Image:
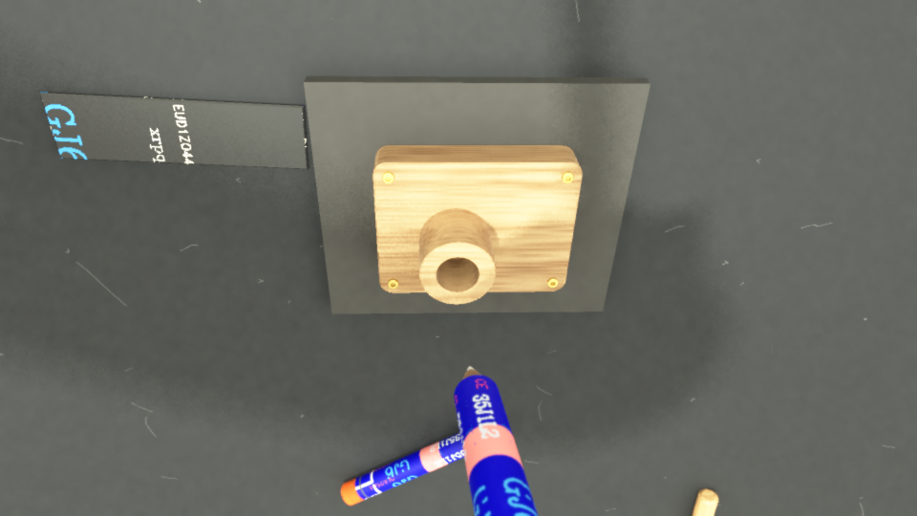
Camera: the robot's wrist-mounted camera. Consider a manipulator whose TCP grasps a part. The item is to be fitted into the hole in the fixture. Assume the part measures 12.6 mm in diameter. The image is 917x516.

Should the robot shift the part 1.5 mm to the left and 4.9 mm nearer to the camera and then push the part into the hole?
No. Tilt the part's rear end 4 degrees to the left and 17 degrees further from the camera, pivoting on its leading end. Then make that move, and slide it straight in.
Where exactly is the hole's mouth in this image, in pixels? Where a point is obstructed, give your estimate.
(457, 275)
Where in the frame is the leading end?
(469, 368)
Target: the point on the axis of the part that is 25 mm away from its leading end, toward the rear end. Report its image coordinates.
(480, 413)
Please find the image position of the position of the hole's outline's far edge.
(459, 292)
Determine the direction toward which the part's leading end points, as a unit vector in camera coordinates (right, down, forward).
[-0.09, -0.32, 0.94]
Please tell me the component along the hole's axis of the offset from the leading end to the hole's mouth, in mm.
41.0
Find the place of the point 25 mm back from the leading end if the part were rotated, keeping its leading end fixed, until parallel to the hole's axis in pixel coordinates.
(475, 434)
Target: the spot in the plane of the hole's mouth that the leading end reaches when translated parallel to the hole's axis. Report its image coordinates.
(462, 285)
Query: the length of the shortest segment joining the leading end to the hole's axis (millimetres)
5.1
